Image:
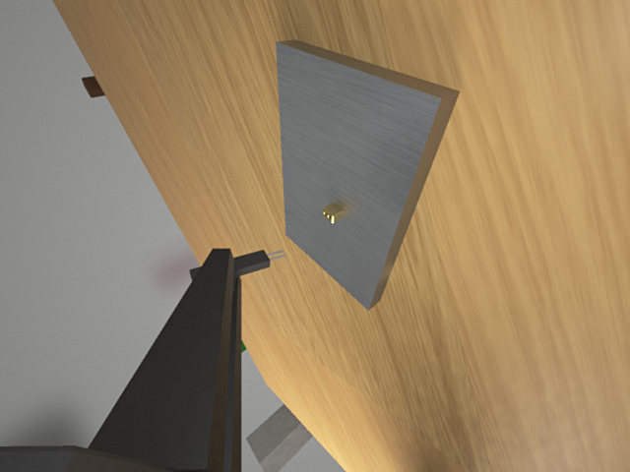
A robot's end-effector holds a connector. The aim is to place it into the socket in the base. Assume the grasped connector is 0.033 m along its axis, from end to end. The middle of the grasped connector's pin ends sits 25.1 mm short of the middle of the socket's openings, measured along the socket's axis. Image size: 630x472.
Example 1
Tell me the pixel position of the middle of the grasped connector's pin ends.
(284, 253)
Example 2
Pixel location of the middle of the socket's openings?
(327, 215)
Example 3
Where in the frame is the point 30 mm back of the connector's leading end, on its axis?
(201, 276)
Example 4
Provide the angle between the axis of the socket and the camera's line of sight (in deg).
57°
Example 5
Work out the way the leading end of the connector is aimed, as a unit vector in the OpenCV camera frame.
[0.85, -0.24, 0.46]
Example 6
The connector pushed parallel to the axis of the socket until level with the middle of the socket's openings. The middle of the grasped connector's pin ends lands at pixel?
(332, 225)
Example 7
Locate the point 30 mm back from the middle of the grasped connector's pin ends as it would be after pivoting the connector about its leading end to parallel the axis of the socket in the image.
(210, 296)
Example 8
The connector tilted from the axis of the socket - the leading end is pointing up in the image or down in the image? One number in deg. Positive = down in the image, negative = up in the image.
13
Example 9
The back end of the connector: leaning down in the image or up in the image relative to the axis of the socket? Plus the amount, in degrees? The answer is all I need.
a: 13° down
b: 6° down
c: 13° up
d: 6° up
c
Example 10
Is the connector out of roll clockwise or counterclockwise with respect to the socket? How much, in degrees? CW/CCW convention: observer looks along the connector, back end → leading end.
Hard to tell from this view: somewhere between 11° clockwise and 43° counterclockwise. A closer look or another angle would help.
